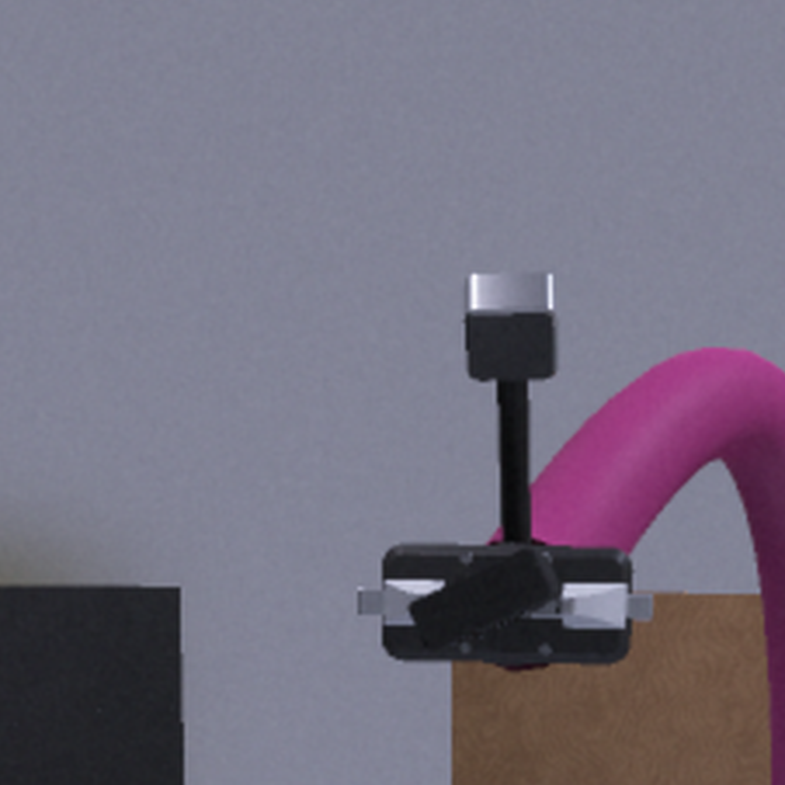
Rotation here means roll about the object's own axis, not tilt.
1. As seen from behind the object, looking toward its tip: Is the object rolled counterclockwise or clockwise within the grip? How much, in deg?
clockwise, 26 degrees
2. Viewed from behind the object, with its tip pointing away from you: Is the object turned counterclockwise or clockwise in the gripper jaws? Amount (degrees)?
clockwise, 26 degrees
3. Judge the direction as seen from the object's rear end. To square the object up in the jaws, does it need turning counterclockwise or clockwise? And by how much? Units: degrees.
counterclockwise, 26 degrees
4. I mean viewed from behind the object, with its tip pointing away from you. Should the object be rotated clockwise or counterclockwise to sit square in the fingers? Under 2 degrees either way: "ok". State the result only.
counterclockwise
